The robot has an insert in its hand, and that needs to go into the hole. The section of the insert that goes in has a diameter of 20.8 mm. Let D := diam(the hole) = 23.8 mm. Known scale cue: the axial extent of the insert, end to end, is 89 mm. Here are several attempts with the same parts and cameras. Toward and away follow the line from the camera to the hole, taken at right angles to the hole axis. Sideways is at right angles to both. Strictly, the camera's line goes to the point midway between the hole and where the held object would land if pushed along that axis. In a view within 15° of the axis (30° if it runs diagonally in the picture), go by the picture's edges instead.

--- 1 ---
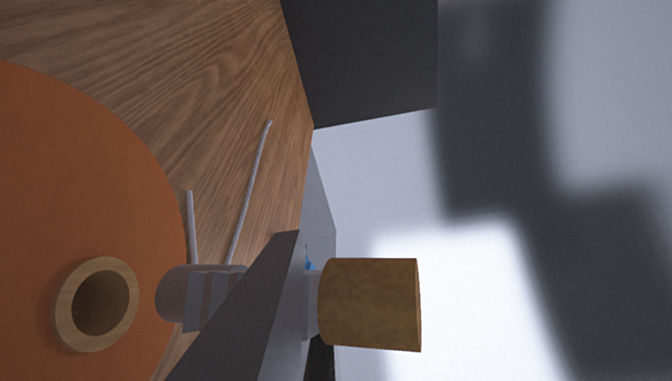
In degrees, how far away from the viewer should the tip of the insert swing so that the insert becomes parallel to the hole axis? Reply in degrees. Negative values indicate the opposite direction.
-9

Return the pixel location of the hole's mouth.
[103, 301]

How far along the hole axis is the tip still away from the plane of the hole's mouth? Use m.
0.0293 m

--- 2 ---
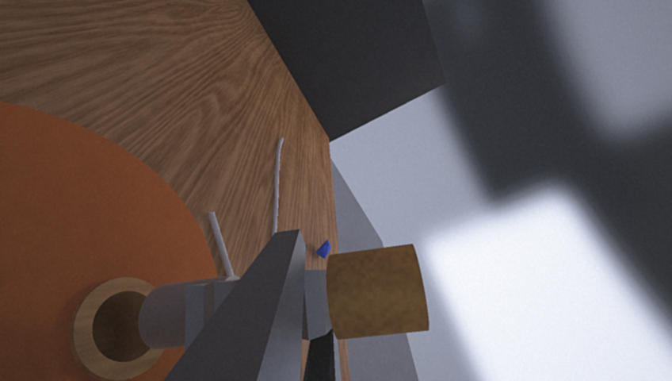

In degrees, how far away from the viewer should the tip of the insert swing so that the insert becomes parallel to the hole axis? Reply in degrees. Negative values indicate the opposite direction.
7

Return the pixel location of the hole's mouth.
[129, 324]

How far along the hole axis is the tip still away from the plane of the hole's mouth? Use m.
0.0130 m

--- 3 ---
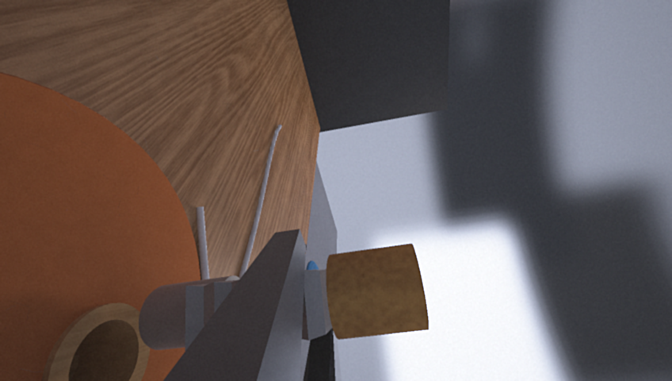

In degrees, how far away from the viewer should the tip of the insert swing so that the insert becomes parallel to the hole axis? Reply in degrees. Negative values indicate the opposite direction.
0

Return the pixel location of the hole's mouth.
[108, 360]

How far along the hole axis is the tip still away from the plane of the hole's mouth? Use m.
0.0108 m

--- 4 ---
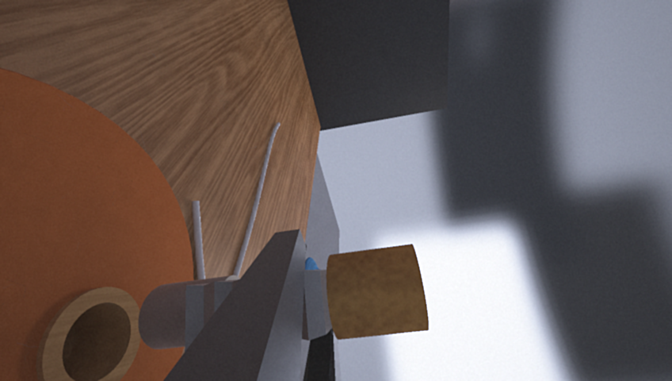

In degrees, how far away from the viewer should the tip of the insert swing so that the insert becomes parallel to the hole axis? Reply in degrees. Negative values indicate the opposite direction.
0

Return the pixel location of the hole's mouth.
[100, 340]

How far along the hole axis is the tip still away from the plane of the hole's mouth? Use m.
0.0176 m

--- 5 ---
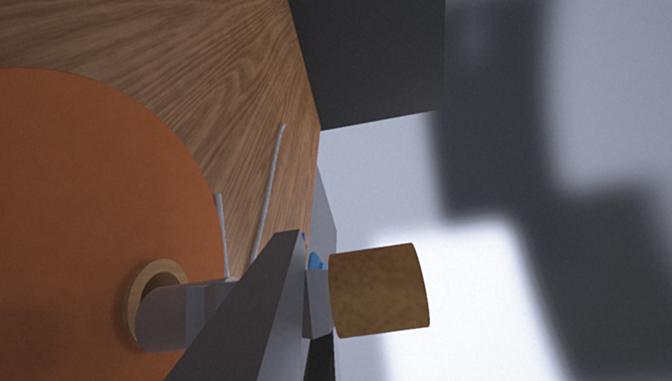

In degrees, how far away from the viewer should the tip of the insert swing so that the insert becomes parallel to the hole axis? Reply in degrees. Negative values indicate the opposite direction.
2

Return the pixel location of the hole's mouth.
[163, 301]

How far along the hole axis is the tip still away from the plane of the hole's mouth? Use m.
0.0115 m

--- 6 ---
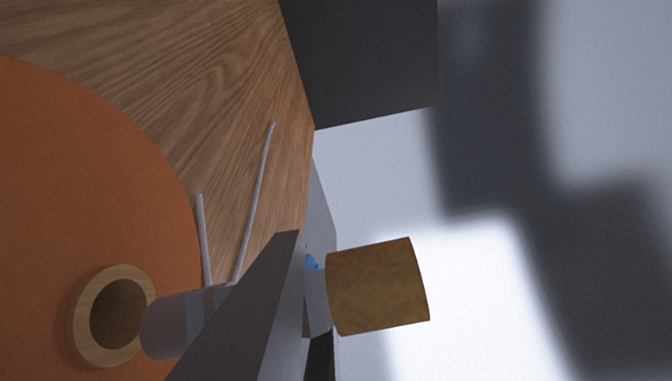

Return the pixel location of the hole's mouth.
[121, 312]

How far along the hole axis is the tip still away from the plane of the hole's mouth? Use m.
0.0172 m
